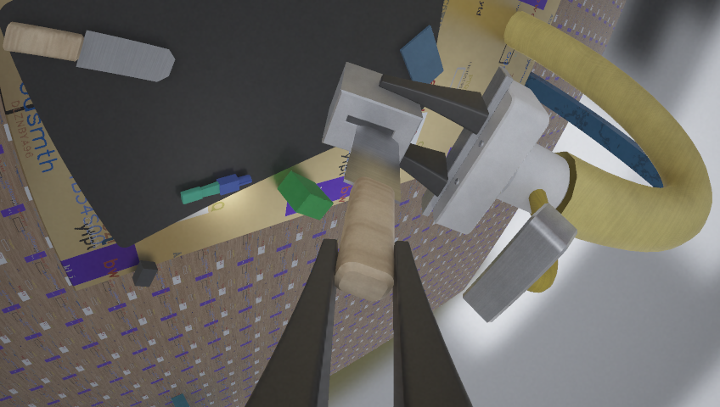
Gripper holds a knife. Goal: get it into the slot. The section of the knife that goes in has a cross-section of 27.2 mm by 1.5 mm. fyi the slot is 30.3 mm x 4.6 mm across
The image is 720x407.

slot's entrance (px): (370, 126)
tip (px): (378, 130)
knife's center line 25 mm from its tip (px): (376, 146)
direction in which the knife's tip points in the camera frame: [0.08, -0.53, 0.84]
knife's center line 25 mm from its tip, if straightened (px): (378, 153)
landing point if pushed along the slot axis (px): (378, 129)
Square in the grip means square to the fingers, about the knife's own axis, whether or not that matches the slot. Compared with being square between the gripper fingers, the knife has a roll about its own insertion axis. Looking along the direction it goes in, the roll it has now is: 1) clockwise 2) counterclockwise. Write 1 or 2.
1
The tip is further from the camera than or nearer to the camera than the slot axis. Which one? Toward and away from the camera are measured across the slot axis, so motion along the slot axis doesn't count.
further
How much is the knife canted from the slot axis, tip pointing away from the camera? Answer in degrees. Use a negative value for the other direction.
9
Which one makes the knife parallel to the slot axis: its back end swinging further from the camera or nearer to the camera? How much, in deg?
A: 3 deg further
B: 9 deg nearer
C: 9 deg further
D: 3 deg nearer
C
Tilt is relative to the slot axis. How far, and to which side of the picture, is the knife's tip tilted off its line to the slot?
2° to the right
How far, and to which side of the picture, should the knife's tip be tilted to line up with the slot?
2° to the left
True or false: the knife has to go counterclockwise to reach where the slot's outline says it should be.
True.
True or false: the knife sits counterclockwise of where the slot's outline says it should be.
False.
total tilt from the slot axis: 9 deg
